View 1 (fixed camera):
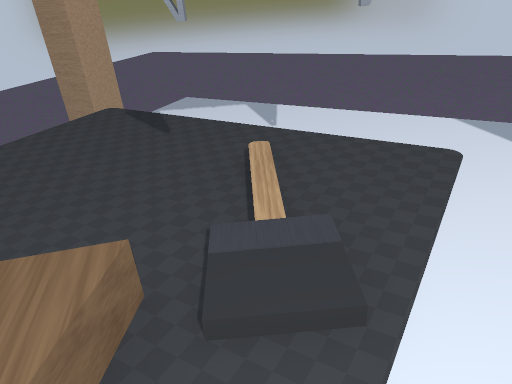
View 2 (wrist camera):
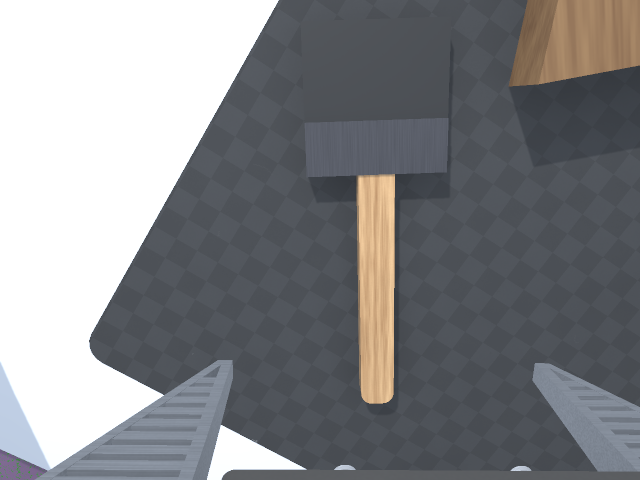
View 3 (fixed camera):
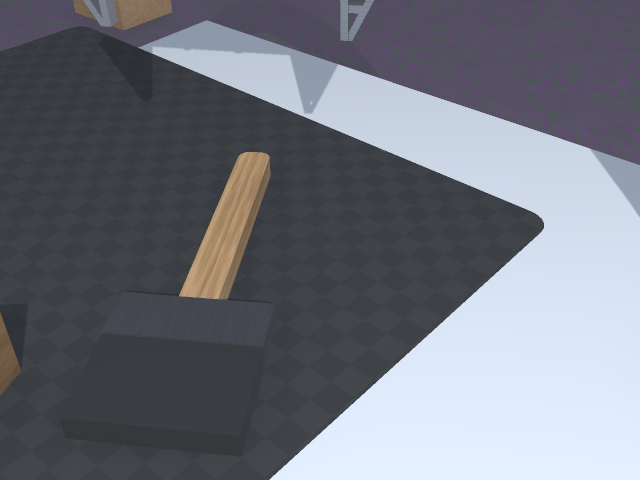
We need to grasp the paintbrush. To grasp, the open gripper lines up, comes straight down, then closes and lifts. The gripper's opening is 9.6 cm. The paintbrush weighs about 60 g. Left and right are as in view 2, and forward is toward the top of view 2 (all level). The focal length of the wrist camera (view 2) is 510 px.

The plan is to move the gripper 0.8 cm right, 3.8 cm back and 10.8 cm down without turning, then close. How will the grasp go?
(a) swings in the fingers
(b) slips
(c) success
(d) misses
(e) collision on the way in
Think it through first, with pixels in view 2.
Open fingertips: (280, 329) and (457, 331)
Their height above the table: 0.9 cm
Way in: clear.
The fingers overlap it by 0.3 cm from their tips.
Width at the pads: 1.7 cm
Once gripped, the pads press on it head-on.
Weight: about 60 g
Center of mass: (375, 171), 8.6 cm horizontally from the middle of where it's gripped
The pads can hold that.
Answer: c

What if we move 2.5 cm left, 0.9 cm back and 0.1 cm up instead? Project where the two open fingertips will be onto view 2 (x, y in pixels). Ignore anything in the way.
(154, 395) and (455, 398)
